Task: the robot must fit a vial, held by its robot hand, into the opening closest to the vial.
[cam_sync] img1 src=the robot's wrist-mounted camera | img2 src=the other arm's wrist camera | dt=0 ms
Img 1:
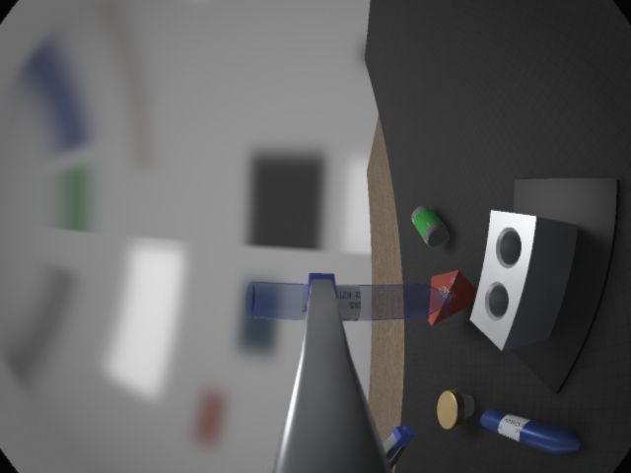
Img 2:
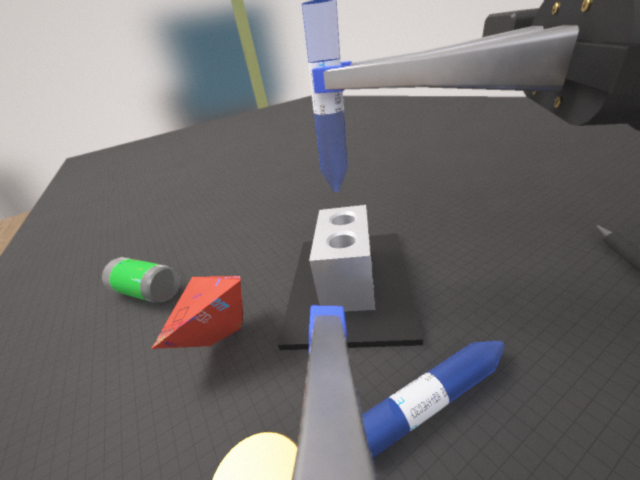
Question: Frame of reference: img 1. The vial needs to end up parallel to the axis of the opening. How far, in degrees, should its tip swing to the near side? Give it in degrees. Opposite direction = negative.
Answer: 2
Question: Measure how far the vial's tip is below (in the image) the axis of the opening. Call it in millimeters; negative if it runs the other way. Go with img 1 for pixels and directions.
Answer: -3.1
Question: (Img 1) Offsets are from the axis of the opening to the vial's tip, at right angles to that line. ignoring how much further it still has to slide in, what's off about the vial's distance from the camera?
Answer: it's too close
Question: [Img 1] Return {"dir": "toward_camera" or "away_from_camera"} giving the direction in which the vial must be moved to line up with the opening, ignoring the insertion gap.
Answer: {"dir": "away_from_camera"}
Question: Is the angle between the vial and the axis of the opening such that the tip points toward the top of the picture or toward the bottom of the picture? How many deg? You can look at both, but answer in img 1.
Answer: 2° up
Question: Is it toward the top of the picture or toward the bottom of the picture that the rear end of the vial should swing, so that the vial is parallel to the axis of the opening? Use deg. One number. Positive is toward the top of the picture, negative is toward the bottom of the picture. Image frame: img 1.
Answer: 2
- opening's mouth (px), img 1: (496, 301)
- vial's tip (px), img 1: (449, 298)
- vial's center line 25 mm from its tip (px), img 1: (409, 301)
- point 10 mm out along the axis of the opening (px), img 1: (484, 302)
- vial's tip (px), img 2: (336, 190)
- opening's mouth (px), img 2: (341, 239)
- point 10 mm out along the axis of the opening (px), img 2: (340, 227)
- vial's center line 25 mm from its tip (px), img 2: (333, 155)
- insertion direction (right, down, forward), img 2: [0.17, 0.84, 0.52]
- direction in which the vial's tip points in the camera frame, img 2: [0.11, 0.83, 0.54]
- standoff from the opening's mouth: 37.9 mm
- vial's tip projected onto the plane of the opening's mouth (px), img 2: (343, 236)
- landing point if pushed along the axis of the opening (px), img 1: (498, 296)
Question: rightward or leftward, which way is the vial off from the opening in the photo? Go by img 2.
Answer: rightward
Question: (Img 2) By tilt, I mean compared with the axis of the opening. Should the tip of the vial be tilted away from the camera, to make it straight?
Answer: No
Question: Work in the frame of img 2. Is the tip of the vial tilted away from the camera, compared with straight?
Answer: Yes
